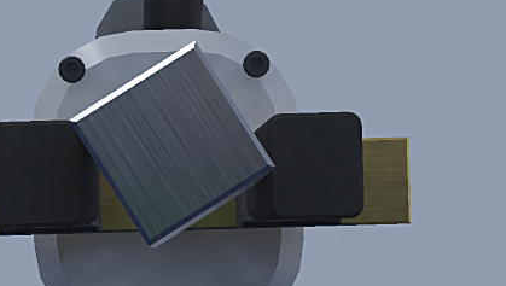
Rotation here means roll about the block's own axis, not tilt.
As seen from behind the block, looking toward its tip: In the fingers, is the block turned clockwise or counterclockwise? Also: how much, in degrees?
Clockwise, 30.6°
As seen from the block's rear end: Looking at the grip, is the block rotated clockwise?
Yes
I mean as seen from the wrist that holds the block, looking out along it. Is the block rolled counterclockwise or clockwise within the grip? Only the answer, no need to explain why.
Clockwise
